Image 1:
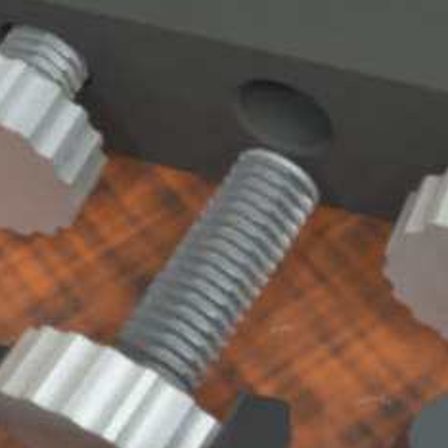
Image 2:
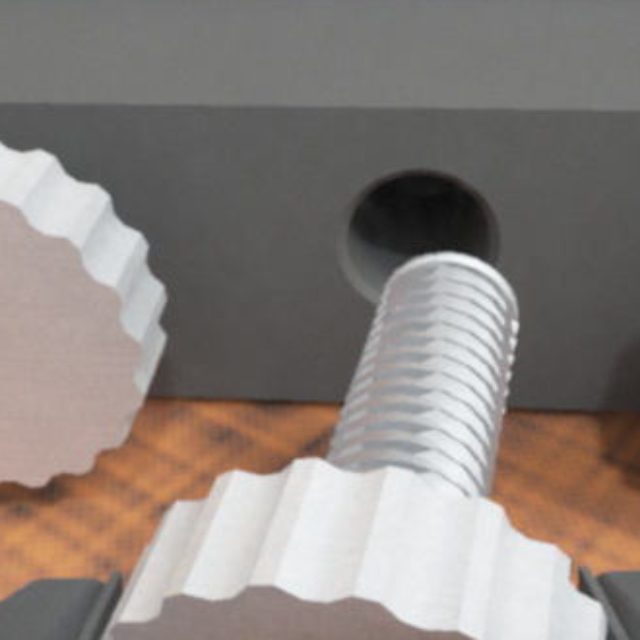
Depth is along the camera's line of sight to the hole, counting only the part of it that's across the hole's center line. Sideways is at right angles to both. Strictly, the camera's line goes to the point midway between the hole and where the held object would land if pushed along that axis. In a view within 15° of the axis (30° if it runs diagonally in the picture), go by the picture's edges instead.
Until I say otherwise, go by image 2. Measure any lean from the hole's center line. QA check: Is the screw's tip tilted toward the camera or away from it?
The tip is tilted 4° toward the camera.
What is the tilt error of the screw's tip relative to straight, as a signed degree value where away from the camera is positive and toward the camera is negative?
-4°
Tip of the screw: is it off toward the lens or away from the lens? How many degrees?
Toward the lens, 4°
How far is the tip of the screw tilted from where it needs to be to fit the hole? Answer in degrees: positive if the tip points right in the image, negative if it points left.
+8°
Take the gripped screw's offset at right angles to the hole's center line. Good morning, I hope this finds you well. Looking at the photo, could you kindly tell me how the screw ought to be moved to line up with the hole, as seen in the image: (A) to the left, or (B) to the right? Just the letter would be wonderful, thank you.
A
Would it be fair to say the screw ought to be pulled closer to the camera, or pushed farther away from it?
pulled
